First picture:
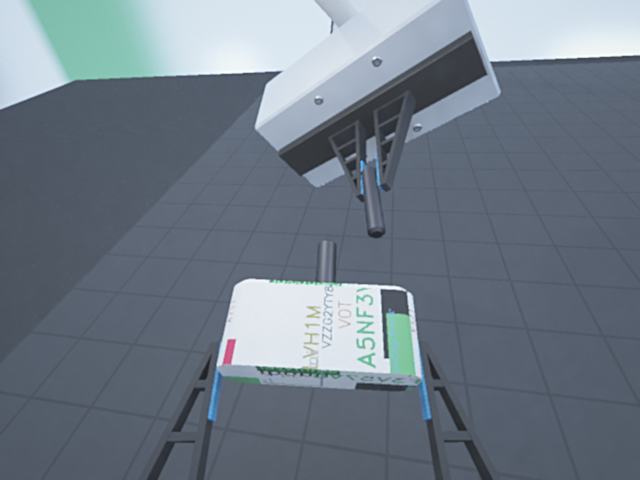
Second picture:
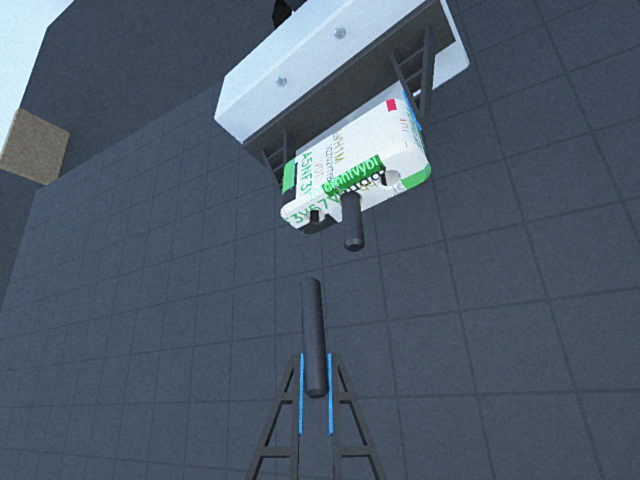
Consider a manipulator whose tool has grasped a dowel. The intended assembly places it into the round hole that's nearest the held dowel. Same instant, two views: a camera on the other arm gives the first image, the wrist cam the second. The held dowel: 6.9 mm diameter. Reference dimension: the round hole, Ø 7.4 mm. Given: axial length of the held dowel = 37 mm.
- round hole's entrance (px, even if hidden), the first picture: (372, 298)
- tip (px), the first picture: (376, 234)
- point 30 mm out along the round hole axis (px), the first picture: (369, 227)
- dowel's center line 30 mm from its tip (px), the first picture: (369, 181)
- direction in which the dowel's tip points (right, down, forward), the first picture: [0.00, 0.79, -0.62]
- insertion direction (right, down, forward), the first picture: [-0.05, 0.81, -0.58]
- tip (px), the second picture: (310, 280)
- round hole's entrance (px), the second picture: (315, 217)
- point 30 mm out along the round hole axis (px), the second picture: (315, 285)
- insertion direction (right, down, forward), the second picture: [-0.01, -0.79, 0.61]
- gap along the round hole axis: 26.9 mm
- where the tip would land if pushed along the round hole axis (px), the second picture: (310, 220)
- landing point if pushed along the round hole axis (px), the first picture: (380, 299)

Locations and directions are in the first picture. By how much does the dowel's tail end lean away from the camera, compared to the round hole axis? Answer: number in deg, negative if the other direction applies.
2

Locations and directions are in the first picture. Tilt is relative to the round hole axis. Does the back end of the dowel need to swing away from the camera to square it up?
No

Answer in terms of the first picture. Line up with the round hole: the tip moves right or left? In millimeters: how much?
left, 2.6 mm

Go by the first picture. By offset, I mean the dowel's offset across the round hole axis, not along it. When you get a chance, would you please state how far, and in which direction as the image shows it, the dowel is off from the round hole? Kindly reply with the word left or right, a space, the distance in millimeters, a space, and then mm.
right 2.6 mm

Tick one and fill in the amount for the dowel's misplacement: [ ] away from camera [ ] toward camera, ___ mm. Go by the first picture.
Away from camera, 0.9 mm

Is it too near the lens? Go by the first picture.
No

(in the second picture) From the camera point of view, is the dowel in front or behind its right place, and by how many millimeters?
Behind, 2.1 mm

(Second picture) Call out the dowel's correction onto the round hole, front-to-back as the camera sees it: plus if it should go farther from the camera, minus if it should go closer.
-2.1 mm

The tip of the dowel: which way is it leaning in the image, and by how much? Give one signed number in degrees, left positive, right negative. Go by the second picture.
4°

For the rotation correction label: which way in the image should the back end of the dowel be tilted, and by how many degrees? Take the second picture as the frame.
Left, 4°
